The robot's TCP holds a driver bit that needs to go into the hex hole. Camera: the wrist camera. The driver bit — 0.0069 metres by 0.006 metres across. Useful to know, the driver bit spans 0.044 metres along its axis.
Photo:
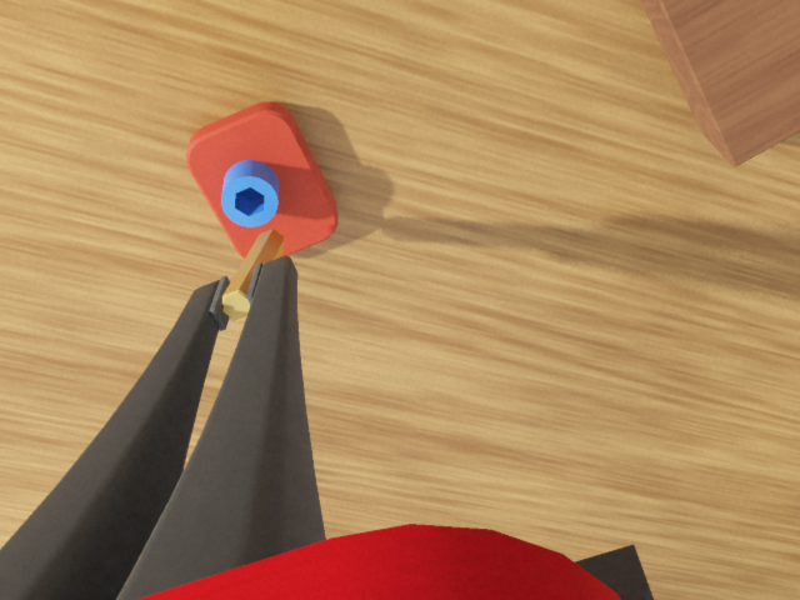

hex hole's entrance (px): [249, 202]
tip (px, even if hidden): [272, 241]
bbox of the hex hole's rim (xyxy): [234, 187, 264, 215]
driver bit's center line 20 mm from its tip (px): [257, 268]
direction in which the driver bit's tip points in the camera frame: [0.03, -0.35, 0.94]
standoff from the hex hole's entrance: 0.08 cm
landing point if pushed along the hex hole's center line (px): [272, 240]
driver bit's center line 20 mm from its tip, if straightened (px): [269, 284]
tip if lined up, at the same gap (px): [249, 203]

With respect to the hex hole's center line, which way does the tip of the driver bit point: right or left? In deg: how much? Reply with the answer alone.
8 degrees right

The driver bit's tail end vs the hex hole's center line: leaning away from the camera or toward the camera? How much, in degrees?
11 degrees toward

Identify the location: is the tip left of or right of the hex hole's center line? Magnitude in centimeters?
0.59 cm right

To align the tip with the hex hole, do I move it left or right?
left

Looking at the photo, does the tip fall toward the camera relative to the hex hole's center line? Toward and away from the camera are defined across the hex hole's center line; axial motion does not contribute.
no
